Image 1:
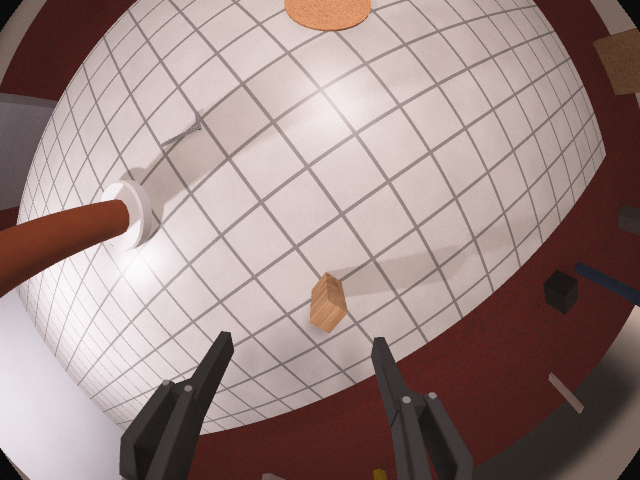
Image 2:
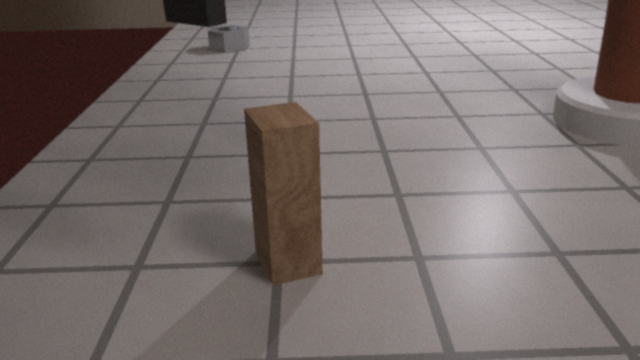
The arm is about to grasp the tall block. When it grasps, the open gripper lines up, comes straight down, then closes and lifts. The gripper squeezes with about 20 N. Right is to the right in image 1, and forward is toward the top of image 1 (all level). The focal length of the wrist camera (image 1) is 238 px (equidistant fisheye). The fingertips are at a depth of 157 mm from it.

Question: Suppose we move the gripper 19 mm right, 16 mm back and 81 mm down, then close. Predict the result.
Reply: It slips out as the fingers close.

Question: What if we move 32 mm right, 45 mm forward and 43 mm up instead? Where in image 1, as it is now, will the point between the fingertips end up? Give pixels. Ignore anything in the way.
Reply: (360, 334)

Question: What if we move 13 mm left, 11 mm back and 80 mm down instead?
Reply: (294, 305)

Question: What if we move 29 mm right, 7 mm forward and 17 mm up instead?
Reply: (345, 356)

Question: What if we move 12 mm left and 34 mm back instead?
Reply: (288, 378)
